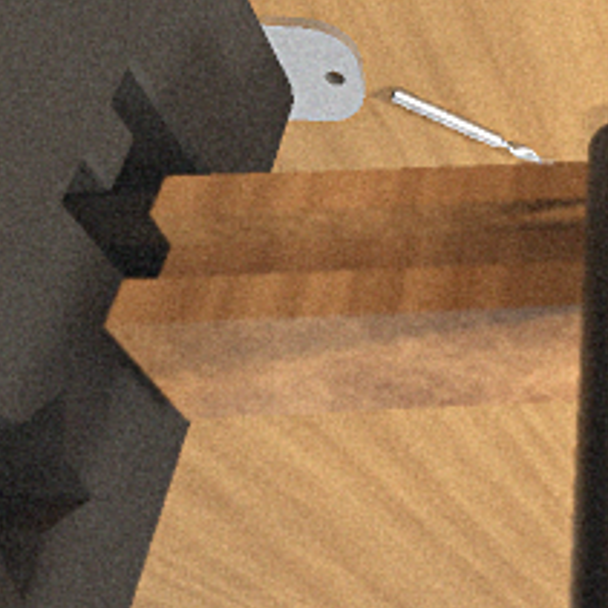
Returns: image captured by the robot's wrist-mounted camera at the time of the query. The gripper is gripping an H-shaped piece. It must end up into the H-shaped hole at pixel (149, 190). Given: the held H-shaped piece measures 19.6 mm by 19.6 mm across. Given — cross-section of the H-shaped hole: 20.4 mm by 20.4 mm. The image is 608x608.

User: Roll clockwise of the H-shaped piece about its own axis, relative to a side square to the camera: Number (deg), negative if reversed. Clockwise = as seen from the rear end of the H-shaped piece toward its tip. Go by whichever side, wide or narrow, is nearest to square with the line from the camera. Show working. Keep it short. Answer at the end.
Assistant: Across its tip, its midline runs from (148,375) to (201,230)
Square to the camera, that would run from (175,386) to (176,212)
So it's rolled about 35° clockwise
Answer: +35
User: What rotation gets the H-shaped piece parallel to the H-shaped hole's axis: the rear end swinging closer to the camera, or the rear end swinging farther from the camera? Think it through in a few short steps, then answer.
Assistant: If it were straight, the H-shaped piece would be seen about 61° from end-on
It's seen about 63° from end-on
Its rear end leans 63 - 61 = 2° farther from the camera, so its tip points closer to the camera
Answer: Closer
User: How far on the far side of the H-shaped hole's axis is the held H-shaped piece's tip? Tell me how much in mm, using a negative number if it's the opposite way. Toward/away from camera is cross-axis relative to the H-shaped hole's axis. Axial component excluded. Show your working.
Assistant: Tip at (176,299), H-shaped hole at (149,190)
Gap along the axis ≈ 3.9 mm
Pushed straight in, it lands at (142,301)
Its miss has a component of 13.3 px closer to the camera
Scale that way ≈ 5.09 px/mm
Offset = 13.3 / 5.09 = 2.6 mm
Answer: -2.6
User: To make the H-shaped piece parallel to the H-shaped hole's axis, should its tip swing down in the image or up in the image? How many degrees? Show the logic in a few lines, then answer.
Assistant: Tip at (176,299)
30 mm back along its center line: (443,287)
If it were straight, that would be at (440,281)
The difference has a component of 6.8 px down in the image
At about 8.81 px/mm, that's 6.8 / 8.81 = 0.8 mm
Its rear end leans asin(0.8 / 30) = 2° that way, so its tip points up in the image
Answer: Down, 2 degrees
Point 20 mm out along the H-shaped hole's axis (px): (320,179)
